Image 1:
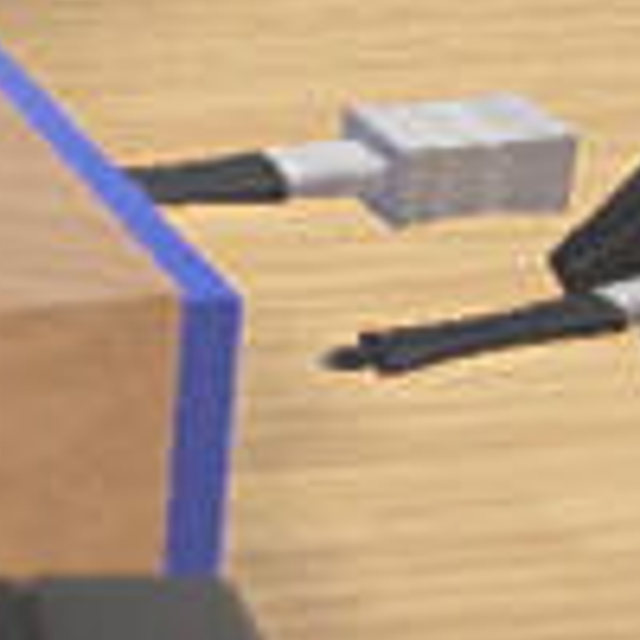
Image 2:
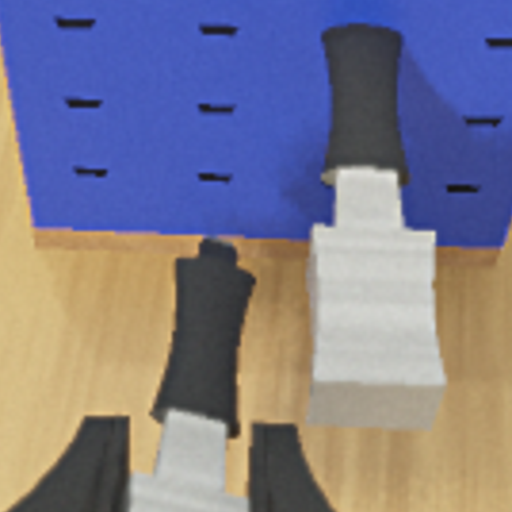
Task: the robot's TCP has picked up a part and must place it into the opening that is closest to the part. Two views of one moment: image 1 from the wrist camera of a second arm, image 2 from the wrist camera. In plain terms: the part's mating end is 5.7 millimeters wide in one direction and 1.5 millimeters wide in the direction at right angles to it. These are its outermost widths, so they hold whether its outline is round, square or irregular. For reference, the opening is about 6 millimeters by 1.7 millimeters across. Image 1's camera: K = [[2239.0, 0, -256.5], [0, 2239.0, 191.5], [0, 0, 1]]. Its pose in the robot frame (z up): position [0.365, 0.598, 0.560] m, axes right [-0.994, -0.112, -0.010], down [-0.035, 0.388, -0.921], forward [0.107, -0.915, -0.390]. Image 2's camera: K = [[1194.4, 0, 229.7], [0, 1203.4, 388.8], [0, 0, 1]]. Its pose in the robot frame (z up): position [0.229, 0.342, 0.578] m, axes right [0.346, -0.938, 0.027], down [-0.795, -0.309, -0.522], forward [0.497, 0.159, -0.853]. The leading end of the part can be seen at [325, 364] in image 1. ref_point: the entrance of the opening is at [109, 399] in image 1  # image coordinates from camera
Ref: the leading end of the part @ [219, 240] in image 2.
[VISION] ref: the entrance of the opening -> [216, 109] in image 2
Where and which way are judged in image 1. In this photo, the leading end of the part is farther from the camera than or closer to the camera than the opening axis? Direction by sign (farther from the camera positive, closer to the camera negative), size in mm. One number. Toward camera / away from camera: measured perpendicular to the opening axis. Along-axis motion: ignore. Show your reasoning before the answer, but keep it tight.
Image 1: tip at [325, 364], opening at [109, 399]
Image 2: tip at [219, 240], opening at [216, 109]
Let g be the gap along the axis, d the offset away from image 1's camera, and s the offset downward in image 1
s ≈ -1.2 mm
In image 1 it looks 23.6 mm out along the axis: 0.94 g - 0.33 d = 23.6
In image 2 it looks 1.3 mm across the axis (right is positive): 0.88 d - 0.47 s = 1.3
Solving: g = 25.4 mm, d = 0.8 mm
Answer: 0.8

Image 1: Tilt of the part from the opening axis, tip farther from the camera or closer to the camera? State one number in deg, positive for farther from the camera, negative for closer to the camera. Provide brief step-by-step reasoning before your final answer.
Tip at [325, 364]
30 mm back along its center line: [587, 314]
If it were straight, that would be at [577, 336]
The difference has a component of 15.4 px closer to the camera
At about 4.92 px/mm, that's 15.4 / 4.92 = 3.1 mm
Its rear end leans asin(3.1 / 30) = 6° that way, so its tip points farther from the camera
Answer: 6

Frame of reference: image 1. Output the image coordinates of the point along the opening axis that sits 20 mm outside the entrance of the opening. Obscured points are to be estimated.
[285, 380]

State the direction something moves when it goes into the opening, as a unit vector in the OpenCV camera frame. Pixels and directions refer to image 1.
[-0.98, 0.09, -0.19]

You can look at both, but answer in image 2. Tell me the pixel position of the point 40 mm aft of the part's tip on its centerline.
[188, 481]

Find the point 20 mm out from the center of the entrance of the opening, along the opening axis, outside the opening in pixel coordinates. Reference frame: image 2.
[210, 213]

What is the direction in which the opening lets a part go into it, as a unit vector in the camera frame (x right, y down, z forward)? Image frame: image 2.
[0.03, -0.85, 0.52]

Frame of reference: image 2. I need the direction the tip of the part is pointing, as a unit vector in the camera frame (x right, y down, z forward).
[0.09, -0.78, 0.62]

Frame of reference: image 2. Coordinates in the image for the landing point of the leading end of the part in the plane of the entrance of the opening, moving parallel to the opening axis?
[225, 106]

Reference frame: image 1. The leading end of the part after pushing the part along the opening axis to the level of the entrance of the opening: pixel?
[105, 388]

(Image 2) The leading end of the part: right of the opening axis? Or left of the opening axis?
right
